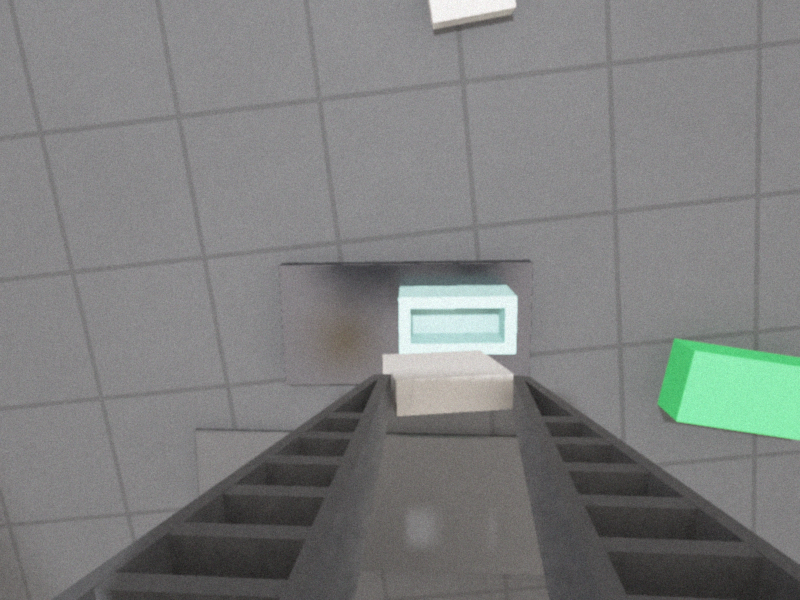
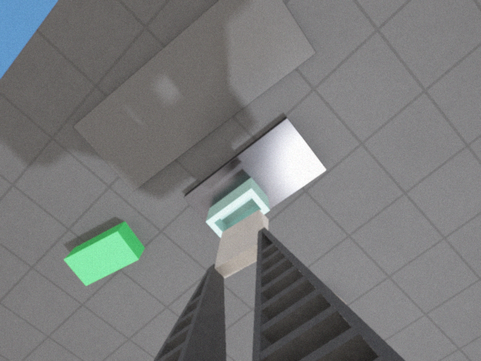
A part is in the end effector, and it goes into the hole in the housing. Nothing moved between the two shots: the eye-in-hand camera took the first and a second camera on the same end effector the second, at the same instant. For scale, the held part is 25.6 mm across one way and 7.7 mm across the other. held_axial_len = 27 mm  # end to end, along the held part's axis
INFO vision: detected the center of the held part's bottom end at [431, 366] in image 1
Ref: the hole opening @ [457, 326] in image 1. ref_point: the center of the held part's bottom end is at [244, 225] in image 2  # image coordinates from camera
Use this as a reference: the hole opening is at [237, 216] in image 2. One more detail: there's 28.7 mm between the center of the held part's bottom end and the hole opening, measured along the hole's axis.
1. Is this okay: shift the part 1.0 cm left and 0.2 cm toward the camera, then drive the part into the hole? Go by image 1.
No. That move goes the wrong way. Swing the part's tail end 9° left and 3° away from the camera, pivoting on its leading end. Shift the part 1.0 cm right and 0.2 cm toward the camera. Then guide it straight in.
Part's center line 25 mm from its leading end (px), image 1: [453, 392]
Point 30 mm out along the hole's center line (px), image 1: [467, 354]
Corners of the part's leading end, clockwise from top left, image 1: [382, 354], [479, 349], [479, 378], [383, 383]
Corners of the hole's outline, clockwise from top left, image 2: [213, 222], [250, 196], [261, 209], [225, 235]
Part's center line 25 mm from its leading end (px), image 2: [240, 258]
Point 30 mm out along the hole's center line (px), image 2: [235, 240]
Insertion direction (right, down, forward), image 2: [0.03, -0.35, 0.94]
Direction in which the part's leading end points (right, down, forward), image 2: [0.08, -0.49, 0.87]
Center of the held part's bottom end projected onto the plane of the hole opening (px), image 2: [245, 203]
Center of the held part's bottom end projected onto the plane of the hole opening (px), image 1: [428, 337]
